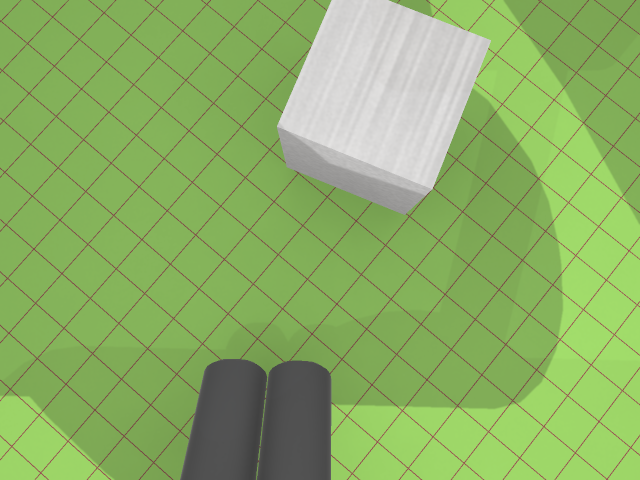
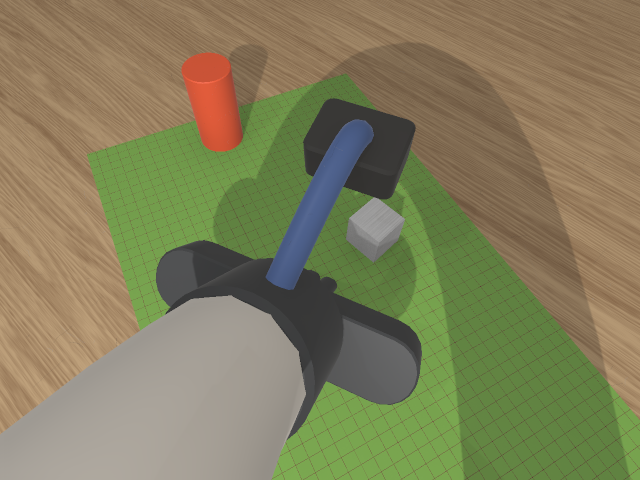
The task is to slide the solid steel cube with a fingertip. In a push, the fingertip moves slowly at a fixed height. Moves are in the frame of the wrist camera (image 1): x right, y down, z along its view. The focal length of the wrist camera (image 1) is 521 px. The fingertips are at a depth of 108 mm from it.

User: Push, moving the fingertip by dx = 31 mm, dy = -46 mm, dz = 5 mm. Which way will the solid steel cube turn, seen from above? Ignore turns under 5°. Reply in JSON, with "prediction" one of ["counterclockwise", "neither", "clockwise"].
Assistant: {"prediction": "counterclockwise"}

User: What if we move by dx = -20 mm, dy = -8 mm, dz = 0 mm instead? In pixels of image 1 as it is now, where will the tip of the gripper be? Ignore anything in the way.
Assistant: (169, 332)

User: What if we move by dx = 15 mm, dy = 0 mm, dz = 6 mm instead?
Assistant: (337, 365)
